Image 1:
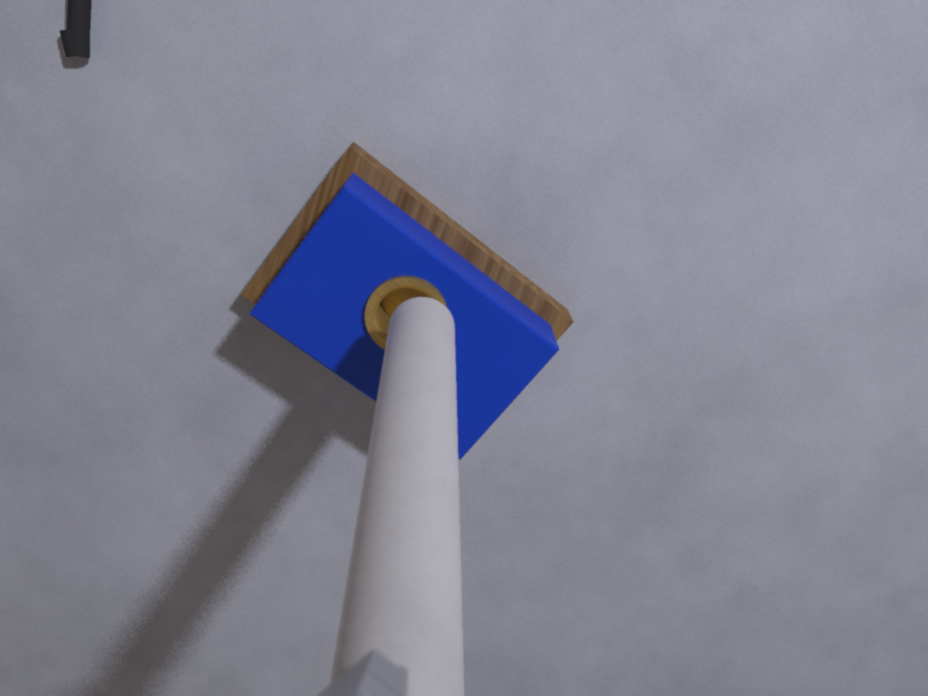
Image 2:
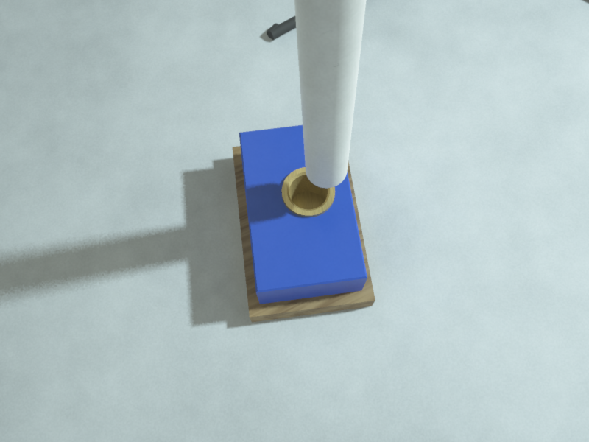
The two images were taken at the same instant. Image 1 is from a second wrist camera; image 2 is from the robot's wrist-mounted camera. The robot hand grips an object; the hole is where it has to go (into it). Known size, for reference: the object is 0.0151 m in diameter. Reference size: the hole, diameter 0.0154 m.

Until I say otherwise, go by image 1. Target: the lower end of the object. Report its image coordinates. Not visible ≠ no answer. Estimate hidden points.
x=422, y=327
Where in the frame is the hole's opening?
x=406, y=317
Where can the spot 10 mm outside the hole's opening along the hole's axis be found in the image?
x=404, y=331
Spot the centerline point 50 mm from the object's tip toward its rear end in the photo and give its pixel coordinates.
x=414, y=439
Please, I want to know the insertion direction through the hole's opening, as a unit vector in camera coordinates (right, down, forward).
[-0.02, -0.37, 0.93]
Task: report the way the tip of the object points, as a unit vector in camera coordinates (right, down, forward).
[-0.02, -0.42, 0.91]
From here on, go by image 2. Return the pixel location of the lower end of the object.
x=326, y=168
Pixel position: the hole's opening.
x=308, y=190
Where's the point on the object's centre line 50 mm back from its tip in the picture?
x=328, y=90
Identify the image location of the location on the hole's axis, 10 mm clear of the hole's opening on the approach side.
x=308, y=179
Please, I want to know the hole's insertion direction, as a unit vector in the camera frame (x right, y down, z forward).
[0.01, 0.37, 0.93]
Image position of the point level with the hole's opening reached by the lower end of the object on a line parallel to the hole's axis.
x=324, y=191
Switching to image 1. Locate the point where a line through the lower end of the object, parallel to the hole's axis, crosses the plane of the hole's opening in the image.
x=423, y=301
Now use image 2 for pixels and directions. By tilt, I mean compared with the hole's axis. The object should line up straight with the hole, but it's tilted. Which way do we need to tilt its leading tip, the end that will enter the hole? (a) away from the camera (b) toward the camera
b
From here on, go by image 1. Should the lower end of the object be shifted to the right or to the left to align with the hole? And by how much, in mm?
left, 4.0 mm
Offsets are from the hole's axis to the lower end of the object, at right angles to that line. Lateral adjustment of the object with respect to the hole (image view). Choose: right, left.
Left
